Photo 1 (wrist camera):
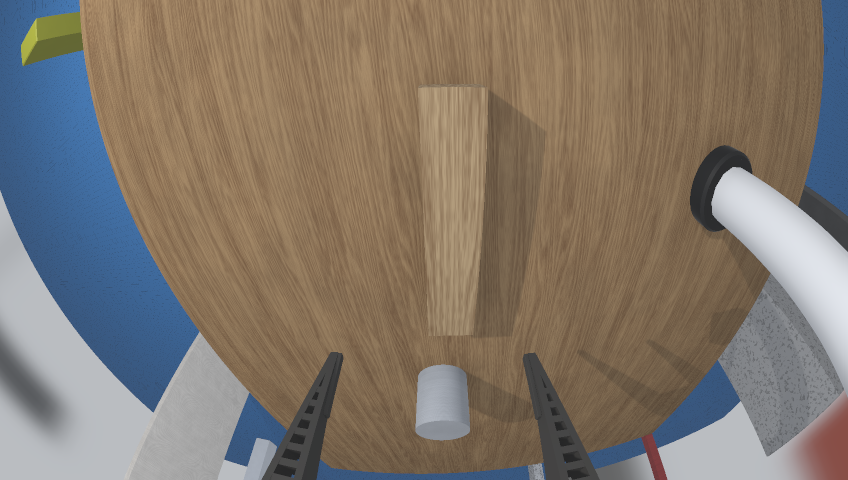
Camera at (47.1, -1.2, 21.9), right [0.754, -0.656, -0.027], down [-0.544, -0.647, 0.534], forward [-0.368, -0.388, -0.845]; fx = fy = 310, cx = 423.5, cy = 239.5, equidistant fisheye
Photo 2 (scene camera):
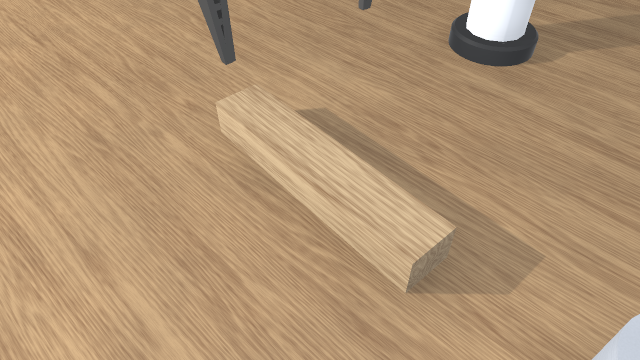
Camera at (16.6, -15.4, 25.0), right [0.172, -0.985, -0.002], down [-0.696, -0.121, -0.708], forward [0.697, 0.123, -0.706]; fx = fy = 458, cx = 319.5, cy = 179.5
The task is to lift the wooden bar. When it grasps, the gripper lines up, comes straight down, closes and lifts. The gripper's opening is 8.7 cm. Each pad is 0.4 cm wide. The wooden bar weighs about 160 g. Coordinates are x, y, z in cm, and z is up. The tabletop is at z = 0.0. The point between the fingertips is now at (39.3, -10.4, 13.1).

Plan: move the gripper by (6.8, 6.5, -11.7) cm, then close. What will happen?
It's held firmly, and lifts cleanly.

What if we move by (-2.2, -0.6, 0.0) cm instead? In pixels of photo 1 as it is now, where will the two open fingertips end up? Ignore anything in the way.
(327, 373) and (492, 378)

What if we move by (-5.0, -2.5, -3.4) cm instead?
(336, 358) and (464, 362)

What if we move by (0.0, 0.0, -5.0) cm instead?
(360, 289) and (506, 289)

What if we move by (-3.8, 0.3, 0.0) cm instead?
(298, 373) and (456, 382)
